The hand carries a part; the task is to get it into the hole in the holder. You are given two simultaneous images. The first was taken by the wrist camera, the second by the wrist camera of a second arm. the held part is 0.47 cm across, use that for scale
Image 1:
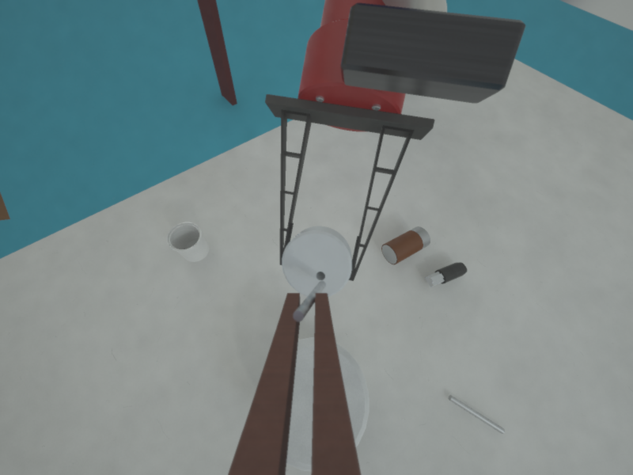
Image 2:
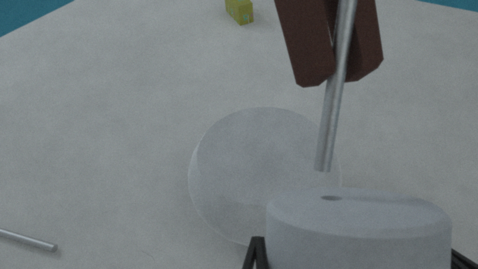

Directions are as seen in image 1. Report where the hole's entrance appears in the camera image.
(320, 276)
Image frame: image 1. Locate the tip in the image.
(322, 284)
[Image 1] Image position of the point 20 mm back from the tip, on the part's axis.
(314, 294)
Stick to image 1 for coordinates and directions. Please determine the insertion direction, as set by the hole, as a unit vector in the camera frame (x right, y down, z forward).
[0.13, -0.19, 0.97]
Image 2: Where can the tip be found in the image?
(321, 170)
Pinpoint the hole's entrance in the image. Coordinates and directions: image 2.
(331, 198)
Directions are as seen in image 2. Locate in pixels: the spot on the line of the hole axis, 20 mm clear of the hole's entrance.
(332, 126)
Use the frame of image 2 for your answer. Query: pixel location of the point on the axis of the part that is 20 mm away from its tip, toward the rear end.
(332, 100)
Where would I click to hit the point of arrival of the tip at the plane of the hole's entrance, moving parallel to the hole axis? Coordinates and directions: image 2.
(321, 196)
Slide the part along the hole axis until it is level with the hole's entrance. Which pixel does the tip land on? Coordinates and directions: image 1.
(323, 279)
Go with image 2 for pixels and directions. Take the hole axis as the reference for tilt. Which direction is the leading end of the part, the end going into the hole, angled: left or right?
left
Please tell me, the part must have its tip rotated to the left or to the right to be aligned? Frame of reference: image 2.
To the right.
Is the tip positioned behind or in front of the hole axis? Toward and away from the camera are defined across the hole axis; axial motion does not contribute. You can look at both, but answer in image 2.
behind
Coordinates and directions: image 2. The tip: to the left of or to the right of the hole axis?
left
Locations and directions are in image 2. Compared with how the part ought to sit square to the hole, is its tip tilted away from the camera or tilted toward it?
Away from the camera
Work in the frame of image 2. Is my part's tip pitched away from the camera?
Yes.
